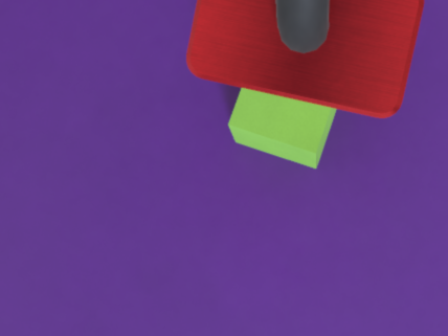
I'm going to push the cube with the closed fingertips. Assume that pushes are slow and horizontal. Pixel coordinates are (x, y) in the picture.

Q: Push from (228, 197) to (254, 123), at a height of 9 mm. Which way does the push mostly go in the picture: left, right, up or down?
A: up

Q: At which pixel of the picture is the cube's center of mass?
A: (288, 106)

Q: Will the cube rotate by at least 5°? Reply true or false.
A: true
